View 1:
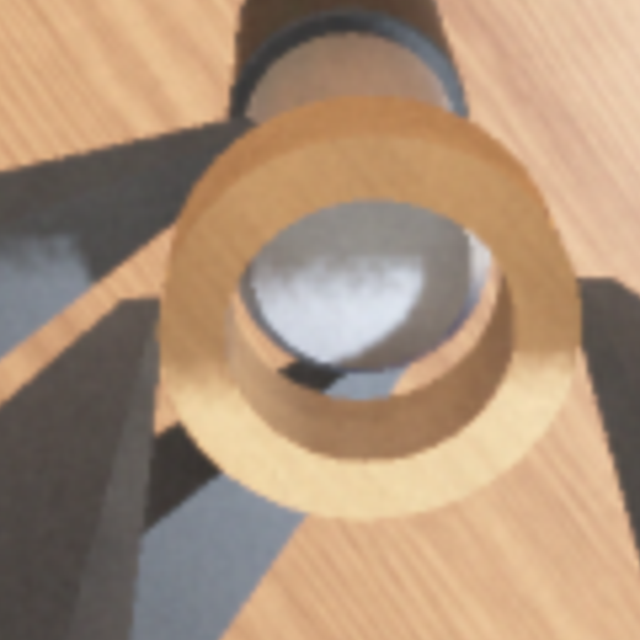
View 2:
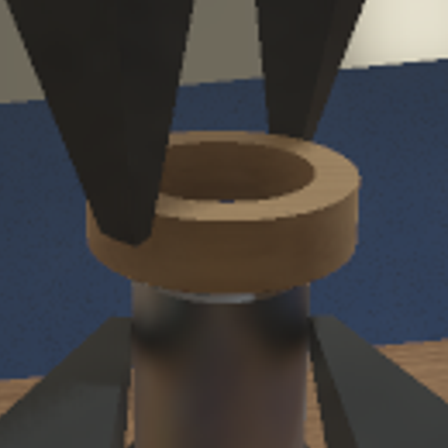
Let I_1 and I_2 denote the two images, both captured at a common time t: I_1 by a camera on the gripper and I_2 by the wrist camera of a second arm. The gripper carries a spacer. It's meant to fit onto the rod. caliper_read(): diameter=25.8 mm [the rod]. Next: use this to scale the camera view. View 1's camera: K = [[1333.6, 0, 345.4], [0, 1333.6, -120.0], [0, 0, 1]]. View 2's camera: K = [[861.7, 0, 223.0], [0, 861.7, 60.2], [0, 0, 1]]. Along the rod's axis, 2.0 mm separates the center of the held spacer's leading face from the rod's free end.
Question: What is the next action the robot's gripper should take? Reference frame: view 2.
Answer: It's lined up and straight, so push it straight on.
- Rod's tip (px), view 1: (362, 269)
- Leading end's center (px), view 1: (365, 278)
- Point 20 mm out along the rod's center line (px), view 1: (375, 388)
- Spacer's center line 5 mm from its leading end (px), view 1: (368, 306)
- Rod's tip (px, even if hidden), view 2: (221, 247)
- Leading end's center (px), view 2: (221, 233)
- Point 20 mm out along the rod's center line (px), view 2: (222, 112)
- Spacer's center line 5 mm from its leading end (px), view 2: (222, 200)
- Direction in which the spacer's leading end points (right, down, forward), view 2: [-0.01, 0.98, 0.20]
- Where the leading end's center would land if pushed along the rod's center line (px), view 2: (221, 246)
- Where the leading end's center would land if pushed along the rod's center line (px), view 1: (364, 268)
